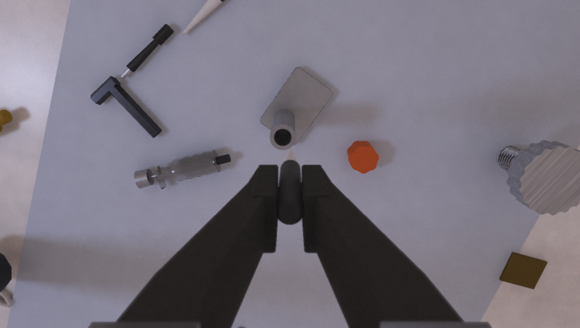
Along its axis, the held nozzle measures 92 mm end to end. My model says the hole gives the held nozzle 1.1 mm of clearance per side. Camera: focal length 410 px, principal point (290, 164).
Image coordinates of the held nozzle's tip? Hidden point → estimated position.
(290, 150)
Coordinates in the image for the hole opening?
(282, 137)
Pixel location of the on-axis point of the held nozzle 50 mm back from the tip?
(290, 176)
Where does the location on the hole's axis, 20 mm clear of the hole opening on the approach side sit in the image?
(282, 144)
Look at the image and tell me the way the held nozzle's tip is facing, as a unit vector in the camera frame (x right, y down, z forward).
[0.00, -0.26, 0.97]
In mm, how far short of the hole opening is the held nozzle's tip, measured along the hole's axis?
Unclear when looking along the axis: about 13 to 39 mm. A side view would help.
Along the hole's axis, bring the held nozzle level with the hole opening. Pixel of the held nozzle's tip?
(290, 140)
